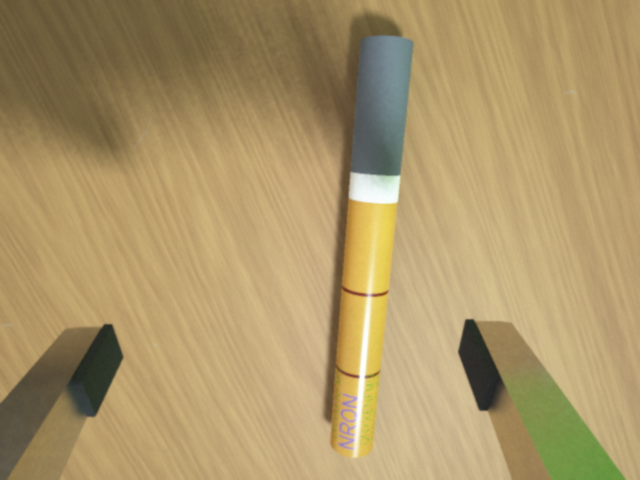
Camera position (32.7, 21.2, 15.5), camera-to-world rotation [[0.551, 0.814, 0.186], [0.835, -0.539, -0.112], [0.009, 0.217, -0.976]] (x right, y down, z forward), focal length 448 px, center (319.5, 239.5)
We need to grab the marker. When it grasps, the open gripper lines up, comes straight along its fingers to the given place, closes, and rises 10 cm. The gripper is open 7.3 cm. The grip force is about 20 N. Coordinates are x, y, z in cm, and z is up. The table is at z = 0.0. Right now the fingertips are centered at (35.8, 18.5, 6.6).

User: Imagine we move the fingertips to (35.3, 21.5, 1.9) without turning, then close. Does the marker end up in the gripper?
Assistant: No

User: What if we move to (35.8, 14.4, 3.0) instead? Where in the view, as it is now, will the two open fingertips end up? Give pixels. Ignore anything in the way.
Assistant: (65, 357) and (307, 353)

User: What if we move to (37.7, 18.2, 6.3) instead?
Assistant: (168, 405) and (487, 400)
